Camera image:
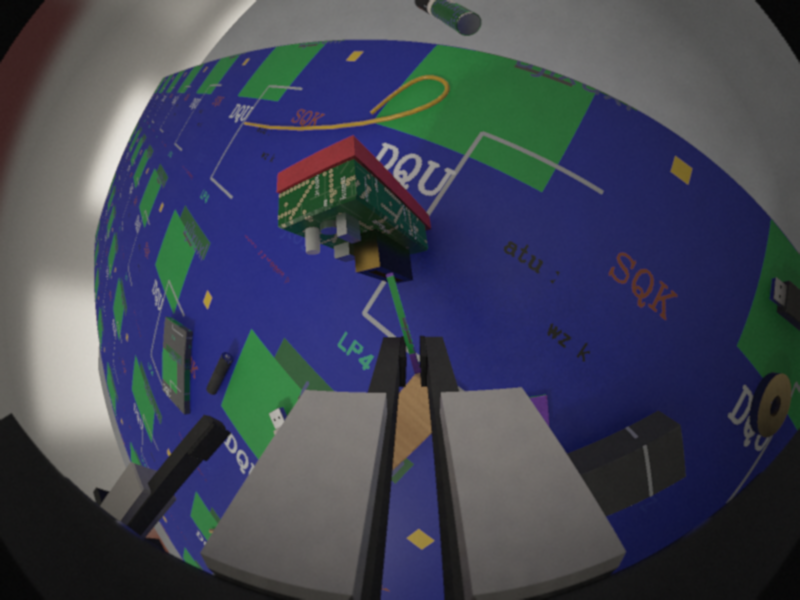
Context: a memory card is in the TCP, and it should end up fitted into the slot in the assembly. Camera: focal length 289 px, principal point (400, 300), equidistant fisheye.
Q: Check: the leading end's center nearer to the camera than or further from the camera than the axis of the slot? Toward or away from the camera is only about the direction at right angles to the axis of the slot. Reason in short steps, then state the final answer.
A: Leading end at (392, 281), slot at (387, 276)
Gap along the axis ≈ 4.1 mm
Pushed straight in, it lands at (390, 270)
Its miss has a component of 6.2 px nearer to the camera
Scale that way ≈ 0.64 px/mm
Offset = 6.2 / 0.64 = 9.7 mm
So: nearer

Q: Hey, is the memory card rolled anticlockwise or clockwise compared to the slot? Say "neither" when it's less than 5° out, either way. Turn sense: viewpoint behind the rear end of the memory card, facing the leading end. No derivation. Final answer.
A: clockwise
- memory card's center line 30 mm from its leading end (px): (415, 364)
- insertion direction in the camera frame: [-0.12, -0.98, 0.14]
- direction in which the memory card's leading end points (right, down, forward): [-0.28, -0.95, 0.15]
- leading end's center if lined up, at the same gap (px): (388, 287)
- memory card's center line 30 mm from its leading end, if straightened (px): (402, 366)
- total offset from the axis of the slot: 9.7 mm
